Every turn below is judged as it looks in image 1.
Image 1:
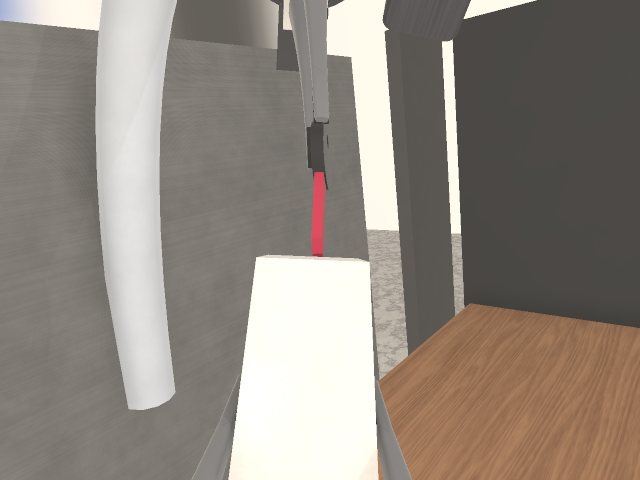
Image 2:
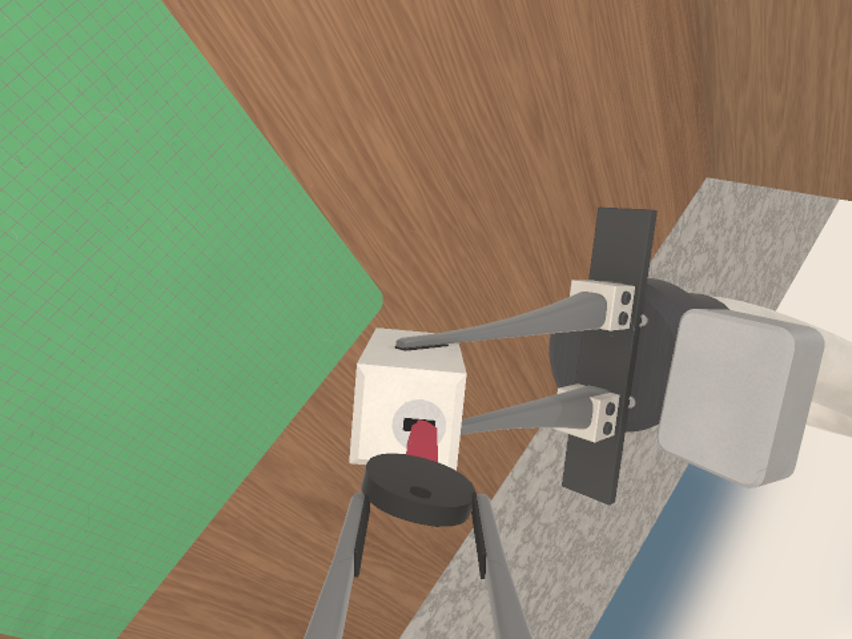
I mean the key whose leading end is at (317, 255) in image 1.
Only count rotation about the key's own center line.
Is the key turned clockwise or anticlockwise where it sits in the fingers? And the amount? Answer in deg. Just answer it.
14° anticlockwise
